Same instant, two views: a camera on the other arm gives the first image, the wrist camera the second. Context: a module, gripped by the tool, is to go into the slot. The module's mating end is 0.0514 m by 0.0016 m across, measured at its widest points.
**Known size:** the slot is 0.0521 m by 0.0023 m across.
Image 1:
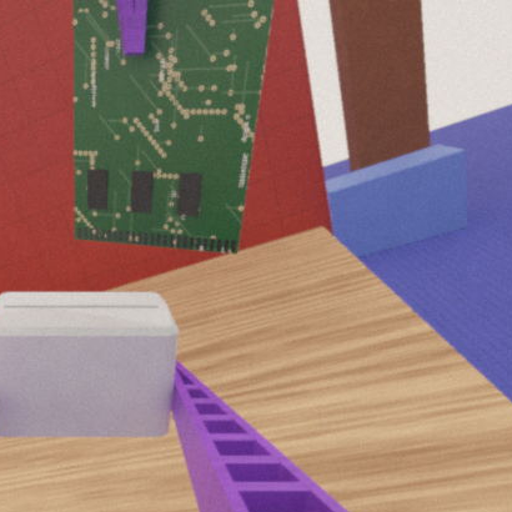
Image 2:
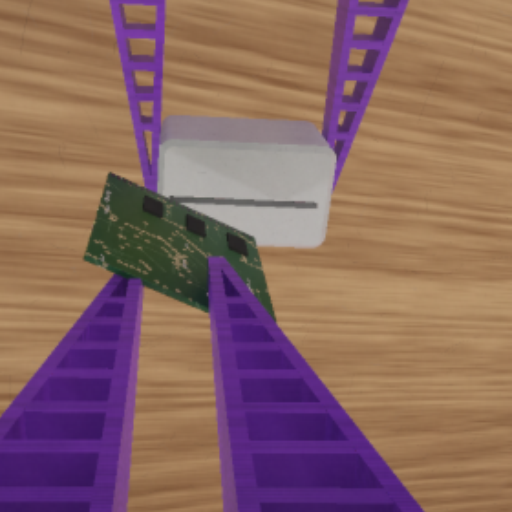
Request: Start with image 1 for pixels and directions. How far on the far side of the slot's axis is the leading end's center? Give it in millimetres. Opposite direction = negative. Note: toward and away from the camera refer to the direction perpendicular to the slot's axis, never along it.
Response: -3.6
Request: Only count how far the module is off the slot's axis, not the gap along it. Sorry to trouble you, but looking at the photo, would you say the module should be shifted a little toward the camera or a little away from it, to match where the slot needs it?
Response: away
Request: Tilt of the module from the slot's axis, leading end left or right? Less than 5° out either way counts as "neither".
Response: neither
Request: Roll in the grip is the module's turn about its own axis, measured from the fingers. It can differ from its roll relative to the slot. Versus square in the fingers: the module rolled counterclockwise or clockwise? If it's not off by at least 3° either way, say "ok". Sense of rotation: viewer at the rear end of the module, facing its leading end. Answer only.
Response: Clockwise
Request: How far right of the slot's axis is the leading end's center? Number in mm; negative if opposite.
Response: +22.1
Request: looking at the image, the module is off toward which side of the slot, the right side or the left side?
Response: the right side
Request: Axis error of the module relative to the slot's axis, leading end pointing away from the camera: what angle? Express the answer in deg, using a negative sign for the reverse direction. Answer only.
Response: +0.2
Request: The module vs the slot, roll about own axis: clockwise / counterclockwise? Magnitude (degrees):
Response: Clockwise, 22.8°
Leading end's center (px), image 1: (151, 245)
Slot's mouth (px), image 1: (81, 306)
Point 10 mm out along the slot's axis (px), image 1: (81, 277)
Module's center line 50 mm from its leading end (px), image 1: (164, 55)
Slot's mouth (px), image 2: (243, 202)
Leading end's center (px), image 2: (182, 206)
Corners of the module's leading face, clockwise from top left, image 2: (111, 171), (252, 236), (250, 240), (109, 176)
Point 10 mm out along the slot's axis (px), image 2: (245, 212)
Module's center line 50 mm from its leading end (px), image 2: (183, 272)
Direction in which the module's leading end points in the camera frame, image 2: [0.01, -0.41, 0.91]
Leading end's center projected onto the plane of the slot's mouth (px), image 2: (181, 185)
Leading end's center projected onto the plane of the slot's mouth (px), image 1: (147, 311)
